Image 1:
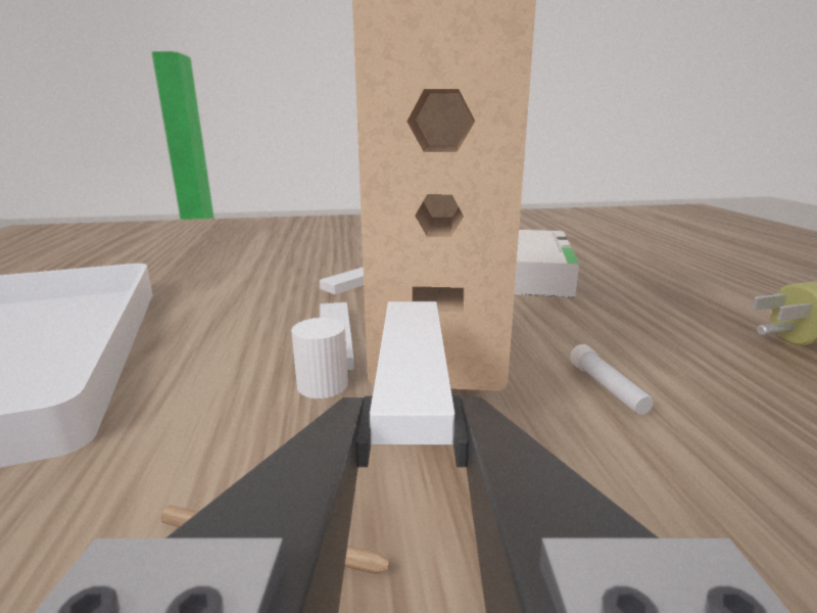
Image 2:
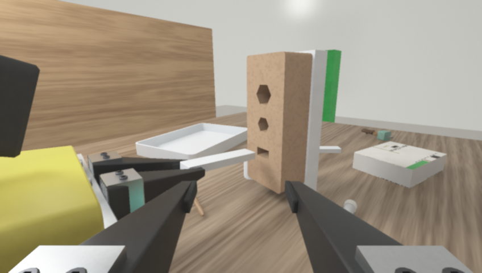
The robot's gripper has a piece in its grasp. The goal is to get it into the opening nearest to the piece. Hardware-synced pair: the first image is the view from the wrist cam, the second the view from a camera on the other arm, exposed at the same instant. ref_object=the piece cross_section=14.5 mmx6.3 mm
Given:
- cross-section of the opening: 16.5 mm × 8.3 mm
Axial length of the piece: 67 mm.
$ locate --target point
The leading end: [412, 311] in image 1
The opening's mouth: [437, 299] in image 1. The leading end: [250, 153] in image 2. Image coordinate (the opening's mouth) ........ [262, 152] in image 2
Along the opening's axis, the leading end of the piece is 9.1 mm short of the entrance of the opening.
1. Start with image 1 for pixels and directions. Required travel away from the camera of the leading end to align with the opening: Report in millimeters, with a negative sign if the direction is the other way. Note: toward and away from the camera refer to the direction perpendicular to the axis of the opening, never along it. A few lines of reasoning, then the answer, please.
Image 1: leading end at [412, 311], opening at [437, 299]
Image 2: leading end at [250, 153], opening at [262, 152]
Let g be the gap along the axis, d the offset away from image 1's camera, and s the offset to the right in image 1
s ≈ -7.2 mm
In image 1 it looks 4.6 mm out along the axis: 0.35 g + 0.93 d + 0.06 s = 4.6
In image 2 it looks 11.5 mm out along the axis: 0.78 g + 0.35 d - 0.51 s = 11.5
Solving: g = 9.2 mm, d = 2.0 mm
So: -2.0
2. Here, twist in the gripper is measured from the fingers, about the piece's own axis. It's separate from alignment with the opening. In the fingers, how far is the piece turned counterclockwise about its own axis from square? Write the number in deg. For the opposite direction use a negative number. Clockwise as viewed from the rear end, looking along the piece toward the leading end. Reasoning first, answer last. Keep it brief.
Across its leading end, its midline runs from [388, 311] to [436, 311]
Square in the fingers, that would run from [388, 311] to [436, 311]
So it's rolled about 0°
So: 0
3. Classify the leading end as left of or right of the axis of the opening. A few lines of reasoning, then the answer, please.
Leading end at [412, 311], opening at [437, 299]
Gap along the axis ≈ 9.1 mm
Pushed straight in, it lands at [414, 300]
Its miss has a component of 22.5 px left
Scale that way ≈ 3.12 px/mm
Offset = 22.5 / 3.12 = 7.2 mm
So: Left
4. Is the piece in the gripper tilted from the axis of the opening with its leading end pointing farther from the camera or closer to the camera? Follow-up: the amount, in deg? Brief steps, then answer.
Leading end at [412, 311]
50 mm back along its center line: [412, 386]
If it were straight, that would be at [390, 401]
The difference has a component of 17.9 px closer to the camera
At about 4.16 px/mm, that's 17.9 / 4.16 = 4.3 mm
Its rear end leans asin(4.3 / 50) = 5° that way, so its leading end points farther from the camera
So: Farther, 5°
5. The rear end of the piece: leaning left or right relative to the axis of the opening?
Right
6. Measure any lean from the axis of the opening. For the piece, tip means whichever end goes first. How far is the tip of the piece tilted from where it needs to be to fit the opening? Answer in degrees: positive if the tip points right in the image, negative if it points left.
-4°
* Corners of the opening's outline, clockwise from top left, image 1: [412, 286], [464, 287], [463, 312], [412, 310]
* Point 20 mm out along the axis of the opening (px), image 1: [435, 324]
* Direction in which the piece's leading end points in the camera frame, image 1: [0.00, -0.28, 0.96]
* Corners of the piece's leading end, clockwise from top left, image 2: [245, 148], [255, 152], [255, 158], [244, 154]
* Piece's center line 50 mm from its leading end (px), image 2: [204, 164]
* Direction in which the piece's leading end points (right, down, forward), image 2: [0.75, -0.12, 0.65]
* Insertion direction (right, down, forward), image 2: [0.81, -0.17, 0.56]
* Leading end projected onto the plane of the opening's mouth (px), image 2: [257, 151]
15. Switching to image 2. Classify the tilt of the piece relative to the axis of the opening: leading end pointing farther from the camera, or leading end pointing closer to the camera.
Farther
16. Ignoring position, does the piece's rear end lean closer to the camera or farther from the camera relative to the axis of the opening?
Closer
